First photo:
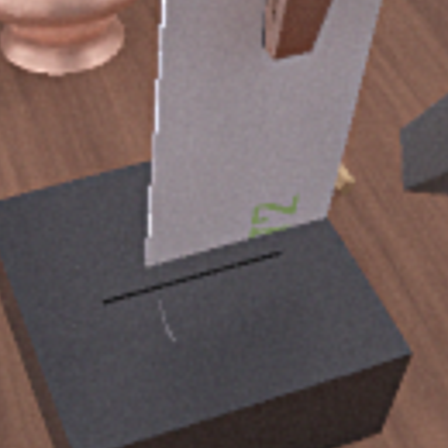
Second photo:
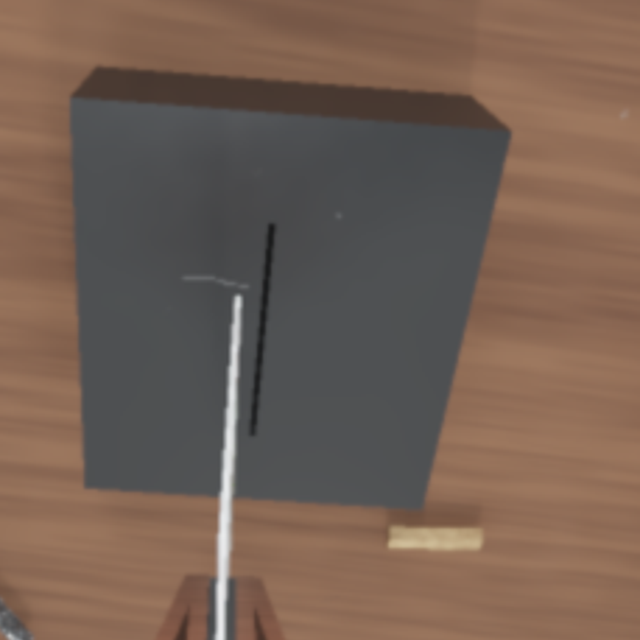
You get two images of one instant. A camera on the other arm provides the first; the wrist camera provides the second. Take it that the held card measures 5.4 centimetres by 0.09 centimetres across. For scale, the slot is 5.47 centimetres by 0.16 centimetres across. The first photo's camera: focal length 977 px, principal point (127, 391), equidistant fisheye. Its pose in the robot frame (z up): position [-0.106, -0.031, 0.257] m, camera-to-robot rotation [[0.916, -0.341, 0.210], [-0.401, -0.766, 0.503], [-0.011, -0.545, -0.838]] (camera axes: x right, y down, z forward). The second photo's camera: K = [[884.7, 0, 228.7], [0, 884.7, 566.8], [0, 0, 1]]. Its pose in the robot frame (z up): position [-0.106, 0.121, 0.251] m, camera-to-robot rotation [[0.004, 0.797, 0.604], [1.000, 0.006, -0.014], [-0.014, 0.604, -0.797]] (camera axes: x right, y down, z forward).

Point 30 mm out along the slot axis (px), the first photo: (199, 203)

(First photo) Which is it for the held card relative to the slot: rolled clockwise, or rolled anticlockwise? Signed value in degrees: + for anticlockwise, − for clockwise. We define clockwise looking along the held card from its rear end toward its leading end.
+2
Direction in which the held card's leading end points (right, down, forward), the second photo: [0.03, -0.63, 0.78]
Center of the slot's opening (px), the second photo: (261, 338)
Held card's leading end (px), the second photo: (234, 406)
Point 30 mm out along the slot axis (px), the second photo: (263, 392)
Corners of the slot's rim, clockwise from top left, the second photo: (268, 226), (275, 227), (255, 434), (249, 433)
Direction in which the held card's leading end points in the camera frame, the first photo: [-0.03, 0.54, 0.84]

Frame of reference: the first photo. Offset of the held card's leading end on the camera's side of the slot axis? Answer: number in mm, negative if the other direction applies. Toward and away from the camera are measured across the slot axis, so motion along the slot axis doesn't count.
+0.9
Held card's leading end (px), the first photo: (239, 240)
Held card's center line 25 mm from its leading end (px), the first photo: (250, 173)
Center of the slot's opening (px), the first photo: (194, 276)
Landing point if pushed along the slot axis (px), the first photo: (234, 283)
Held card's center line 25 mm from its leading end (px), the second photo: (230, 463)
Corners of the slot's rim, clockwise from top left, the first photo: (105, 299), (277, 251), (280, 255), (106, 304)
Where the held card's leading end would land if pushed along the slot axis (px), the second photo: (234, 373)

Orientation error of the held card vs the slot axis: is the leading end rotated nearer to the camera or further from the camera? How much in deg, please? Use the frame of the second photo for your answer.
2° nearer

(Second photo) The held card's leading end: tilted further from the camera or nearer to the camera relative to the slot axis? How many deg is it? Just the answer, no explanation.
2° nearer
